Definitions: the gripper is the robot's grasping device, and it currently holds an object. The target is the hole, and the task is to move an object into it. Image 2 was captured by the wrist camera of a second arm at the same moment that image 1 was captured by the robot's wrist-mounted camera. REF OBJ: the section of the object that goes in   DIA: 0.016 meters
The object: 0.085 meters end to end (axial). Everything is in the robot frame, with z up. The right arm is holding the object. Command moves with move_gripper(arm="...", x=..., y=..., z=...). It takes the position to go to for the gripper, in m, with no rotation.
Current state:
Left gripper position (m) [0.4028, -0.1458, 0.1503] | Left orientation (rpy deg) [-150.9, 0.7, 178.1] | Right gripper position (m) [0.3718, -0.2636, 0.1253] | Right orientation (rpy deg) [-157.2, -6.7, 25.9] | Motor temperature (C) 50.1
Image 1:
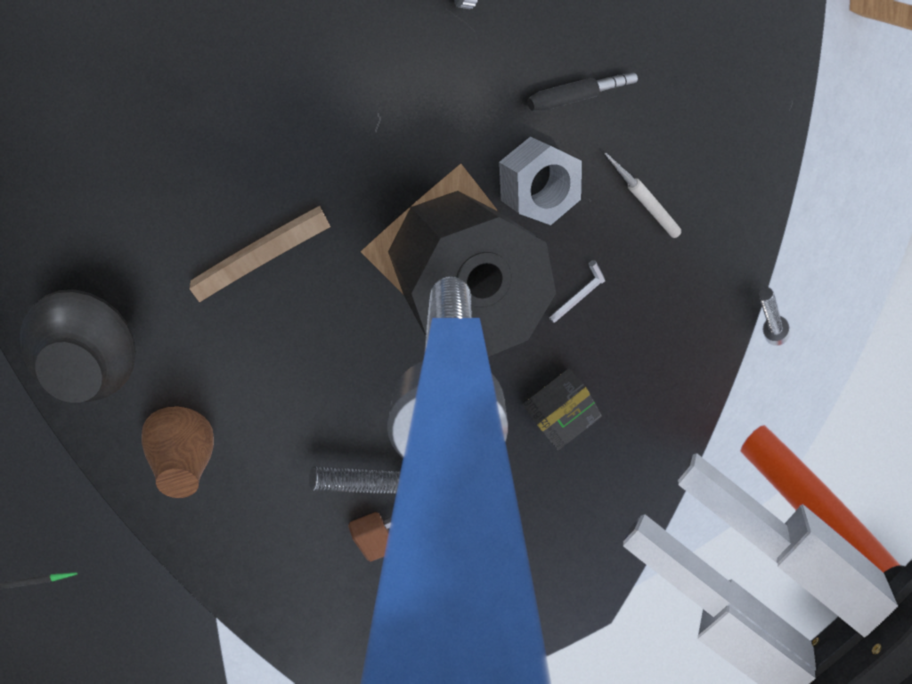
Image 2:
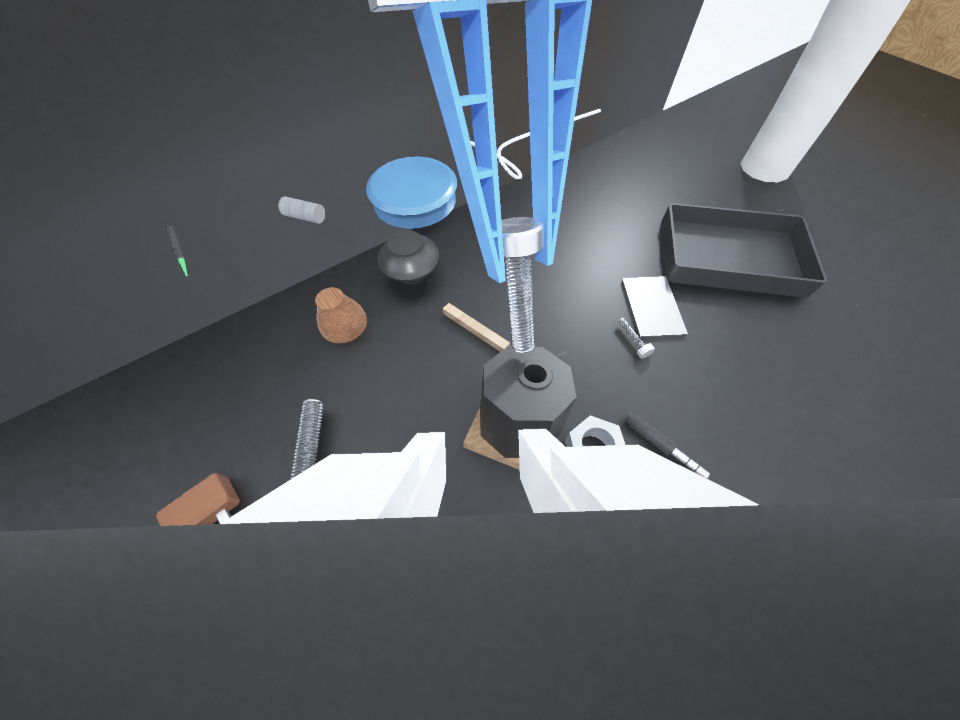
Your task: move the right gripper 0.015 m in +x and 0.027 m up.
move_gripper(arm="right", x=0.3868, y=-0.2636, z=0.1523)
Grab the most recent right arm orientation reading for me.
[-157.2, -6.7, 25.9]
